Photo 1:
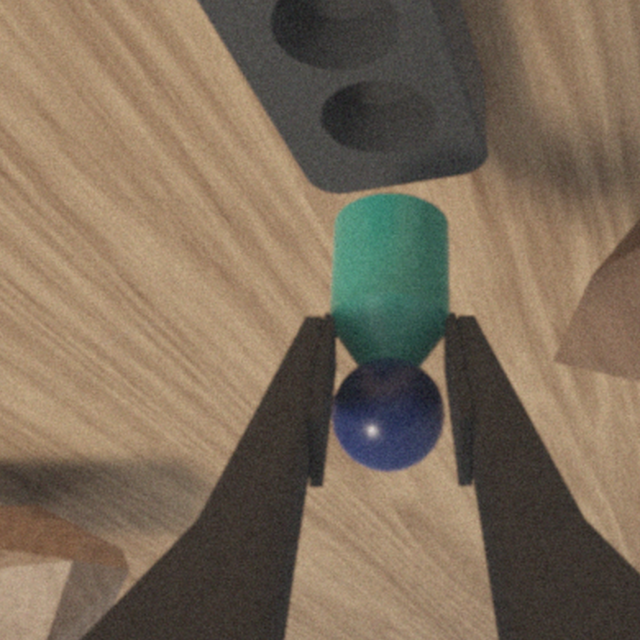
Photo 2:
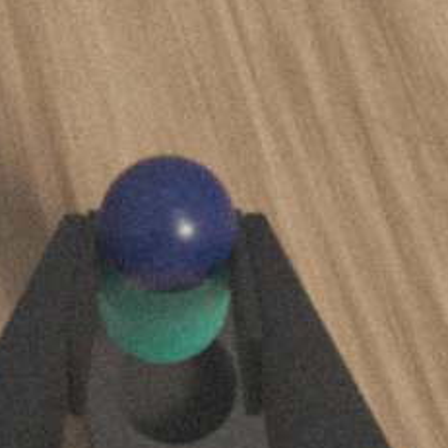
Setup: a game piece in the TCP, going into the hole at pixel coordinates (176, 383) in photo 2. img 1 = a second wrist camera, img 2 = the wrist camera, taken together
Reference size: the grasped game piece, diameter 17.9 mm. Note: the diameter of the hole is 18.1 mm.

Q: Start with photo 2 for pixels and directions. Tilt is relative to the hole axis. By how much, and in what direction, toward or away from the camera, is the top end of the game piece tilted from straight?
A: 2° toward the camera
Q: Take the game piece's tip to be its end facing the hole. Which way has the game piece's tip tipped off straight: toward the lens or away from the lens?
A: Away from the lens, by 2°.
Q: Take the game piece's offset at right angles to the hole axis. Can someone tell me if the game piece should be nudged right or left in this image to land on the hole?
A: It should be nudged right.
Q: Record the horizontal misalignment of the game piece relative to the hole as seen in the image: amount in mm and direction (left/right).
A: 2.4 mm left
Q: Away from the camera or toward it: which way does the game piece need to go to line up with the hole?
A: toward
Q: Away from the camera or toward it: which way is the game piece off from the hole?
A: away
